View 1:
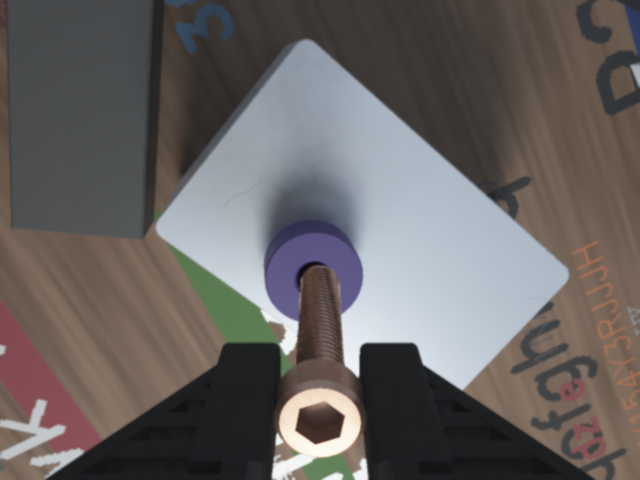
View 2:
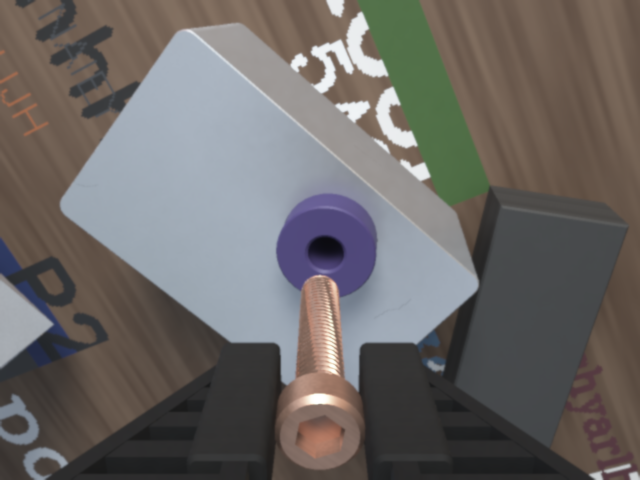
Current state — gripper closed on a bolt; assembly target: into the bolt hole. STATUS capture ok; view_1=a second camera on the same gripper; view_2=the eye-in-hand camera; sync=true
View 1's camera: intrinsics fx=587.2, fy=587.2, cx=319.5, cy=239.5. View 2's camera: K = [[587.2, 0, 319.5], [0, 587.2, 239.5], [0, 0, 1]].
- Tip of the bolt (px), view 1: [319, 282]
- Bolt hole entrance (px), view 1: [314, 279]
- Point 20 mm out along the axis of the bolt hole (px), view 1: [324, 315]
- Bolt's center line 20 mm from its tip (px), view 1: [319, 327]
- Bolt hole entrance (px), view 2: [325, 254]
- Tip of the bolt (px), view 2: [320, 291]
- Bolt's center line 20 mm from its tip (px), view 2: [320, 338]
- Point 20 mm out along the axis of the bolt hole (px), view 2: [315, 295]
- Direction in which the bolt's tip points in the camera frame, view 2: [0.00, -0.34, 0.94]
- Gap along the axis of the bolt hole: 11 mm
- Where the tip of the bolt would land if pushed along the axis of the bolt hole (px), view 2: [325, 269]
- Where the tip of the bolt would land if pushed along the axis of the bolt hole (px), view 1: [314, 263]
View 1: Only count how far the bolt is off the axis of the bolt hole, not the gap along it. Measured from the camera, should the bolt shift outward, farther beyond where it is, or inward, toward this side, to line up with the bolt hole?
Outward
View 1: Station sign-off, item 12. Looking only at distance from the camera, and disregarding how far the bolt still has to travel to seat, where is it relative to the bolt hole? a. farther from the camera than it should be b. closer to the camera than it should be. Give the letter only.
b
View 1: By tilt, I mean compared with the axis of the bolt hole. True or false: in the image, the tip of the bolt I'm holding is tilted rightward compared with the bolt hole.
True
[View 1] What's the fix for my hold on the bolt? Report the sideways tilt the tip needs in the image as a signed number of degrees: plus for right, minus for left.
-7°
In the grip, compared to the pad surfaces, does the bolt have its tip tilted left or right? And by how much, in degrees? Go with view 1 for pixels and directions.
0°
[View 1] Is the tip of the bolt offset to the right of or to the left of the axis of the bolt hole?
Right
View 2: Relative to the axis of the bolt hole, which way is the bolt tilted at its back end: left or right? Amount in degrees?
6° right
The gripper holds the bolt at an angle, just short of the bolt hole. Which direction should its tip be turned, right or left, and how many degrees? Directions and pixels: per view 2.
Right, 6 degrees
